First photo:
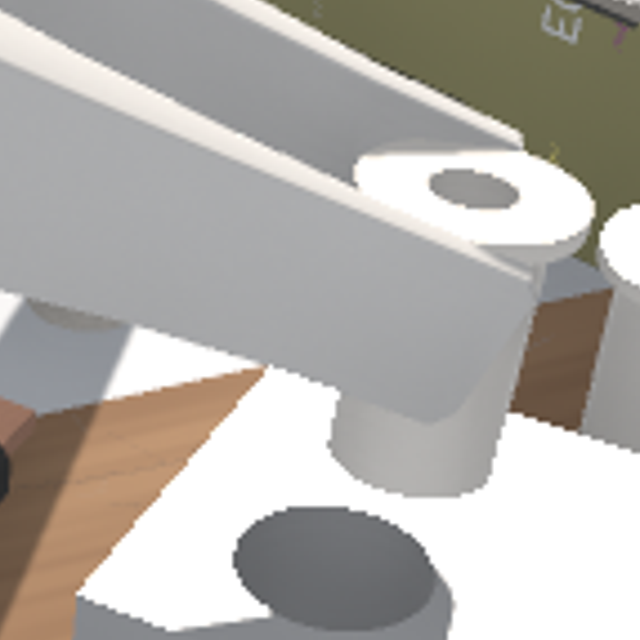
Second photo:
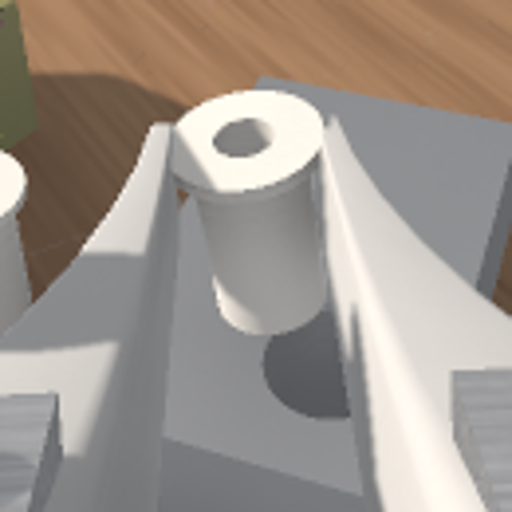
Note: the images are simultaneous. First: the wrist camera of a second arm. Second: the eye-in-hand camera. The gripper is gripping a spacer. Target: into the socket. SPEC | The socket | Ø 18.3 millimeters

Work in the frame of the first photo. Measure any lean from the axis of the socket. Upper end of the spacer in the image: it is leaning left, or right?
right
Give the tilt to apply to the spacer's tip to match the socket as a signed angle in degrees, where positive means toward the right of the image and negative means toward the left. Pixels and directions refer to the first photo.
+2°
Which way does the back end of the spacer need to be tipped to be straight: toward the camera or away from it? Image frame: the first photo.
The back end needs to be tipped toward the camera.
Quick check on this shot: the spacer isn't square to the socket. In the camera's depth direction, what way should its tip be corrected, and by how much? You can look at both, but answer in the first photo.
Away from the camera, 6°
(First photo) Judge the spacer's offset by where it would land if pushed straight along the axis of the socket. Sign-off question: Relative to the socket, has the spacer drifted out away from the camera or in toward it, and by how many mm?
Out away from the camera, 7.8 mm
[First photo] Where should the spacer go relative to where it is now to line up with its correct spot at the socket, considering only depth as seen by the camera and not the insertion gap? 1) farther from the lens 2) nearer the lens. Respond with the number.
2
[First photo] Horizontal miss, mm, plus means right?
4.8 mm
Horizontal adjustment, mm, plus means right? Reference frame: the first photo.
-4.8 mm
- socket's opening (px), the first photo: [333, 566]
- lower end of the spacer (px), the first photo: [409, 455]
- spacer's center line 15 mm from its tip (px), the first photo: [444, 309]
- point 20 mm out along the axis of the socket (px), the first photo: [366, 386]
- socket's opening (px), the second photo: [330, 362]
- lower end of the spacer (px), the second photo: [272, 293]
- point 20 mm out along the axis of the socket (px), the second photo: [329, 255]
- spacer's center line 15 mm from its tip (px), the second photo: [257, 208]
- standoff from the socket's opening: 7.9 mm
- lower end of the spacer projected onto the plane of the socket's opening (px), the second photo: [274, 333]
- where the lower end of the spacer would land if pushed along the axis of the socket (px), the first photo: [395, 524]
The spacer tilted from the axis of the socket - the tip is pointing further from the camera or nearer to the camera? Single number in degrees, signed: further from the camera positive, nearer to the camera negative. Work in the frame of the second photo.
-2
